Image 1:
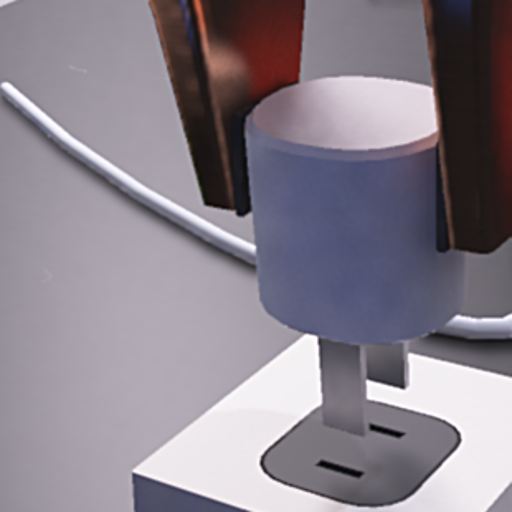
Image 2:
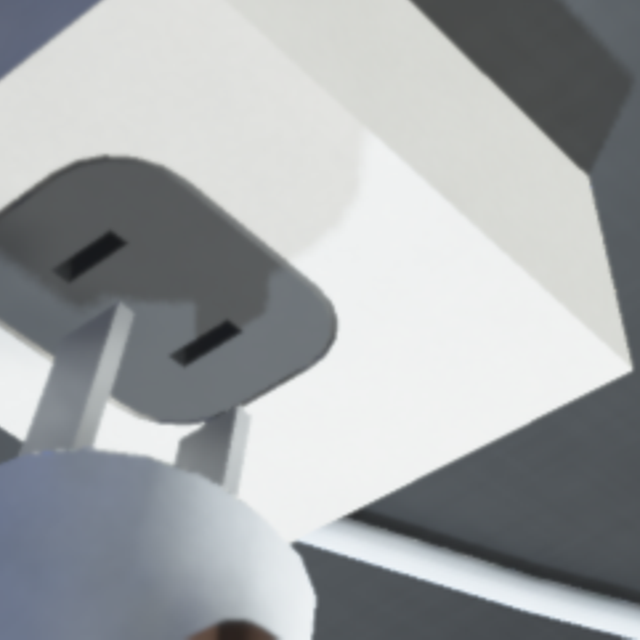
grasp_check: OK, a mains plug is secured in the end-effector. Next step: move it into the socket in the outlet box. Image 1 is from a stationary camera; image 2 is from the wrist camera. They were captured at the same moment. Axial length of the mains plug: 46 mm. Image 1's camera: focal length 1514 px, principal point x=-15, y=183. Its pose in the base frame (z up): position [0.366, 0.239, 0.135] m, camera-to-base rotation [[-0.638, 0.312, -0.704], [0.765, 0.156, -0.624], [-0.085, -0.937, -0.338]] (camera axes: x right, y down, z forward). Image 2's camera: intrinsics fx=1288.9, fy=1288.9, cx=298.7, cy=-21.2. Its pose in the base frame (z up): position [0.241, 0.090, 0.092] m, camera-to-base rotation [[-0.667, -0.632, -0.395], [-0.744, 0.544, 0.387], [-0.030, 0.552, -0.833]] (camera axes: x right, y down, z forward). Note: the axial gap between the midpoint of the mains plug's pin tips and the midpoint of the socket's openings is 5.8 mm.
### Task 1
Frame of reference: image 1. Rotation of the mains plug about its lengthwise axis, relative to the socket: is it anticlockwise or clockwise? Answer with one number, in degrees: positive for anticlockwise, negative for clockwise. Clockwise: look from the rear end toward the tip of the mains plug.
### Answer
0.0
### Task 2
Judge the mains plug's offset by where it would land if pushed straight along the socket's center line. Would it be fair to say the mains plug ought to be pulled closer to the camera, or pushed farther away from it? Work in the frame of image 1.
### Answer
pulled
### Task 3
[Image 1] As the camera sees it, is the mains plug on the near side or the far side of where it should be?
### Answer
the far side
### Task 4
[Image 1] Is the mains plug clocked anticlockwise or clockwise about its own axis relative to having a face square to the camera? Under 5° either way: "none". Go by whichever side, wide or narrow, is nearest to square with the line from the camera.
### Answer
Clockwise
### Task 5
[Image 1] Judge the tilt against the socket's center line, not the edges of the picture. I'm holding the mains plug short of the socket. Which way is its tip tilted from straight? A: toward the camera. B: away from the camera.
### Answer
B
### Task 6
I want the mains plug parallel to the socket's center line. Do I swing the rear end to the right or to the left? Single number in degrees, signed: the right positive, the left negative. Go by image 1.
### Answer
2.5
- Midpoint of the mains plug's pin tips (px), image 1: x=367, y=406
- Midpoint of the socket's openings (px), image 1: x=361, y=449
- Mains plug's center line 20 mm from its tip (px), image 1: x=360, y=283
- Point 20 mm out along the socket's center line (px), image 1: x=360, y=321
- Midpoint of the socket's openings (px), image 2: x=148, y=301
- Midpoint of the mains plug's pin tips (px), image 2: x=158, y=374
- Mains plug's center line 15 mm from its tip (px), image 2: x=112, y=548
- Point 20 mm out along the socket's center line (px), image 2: x=109, y=535
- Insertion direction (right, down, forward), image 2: [0.03, -0.55, 0.83]
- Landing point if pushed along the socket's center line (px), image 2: x=167, y=314
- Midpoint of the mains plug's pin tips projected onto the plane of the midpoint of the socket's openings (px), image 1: x=367, y=442
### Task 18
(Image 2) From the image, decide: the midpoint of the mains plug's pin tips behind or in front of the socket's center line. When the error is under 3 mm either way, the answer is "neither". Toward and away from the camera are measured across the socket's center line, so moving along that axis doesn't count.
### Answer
neither
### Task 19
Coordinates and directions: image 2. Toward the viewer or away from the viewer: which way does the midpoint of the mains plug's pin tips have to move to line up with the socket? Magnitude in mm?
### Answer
1.2 mm toward
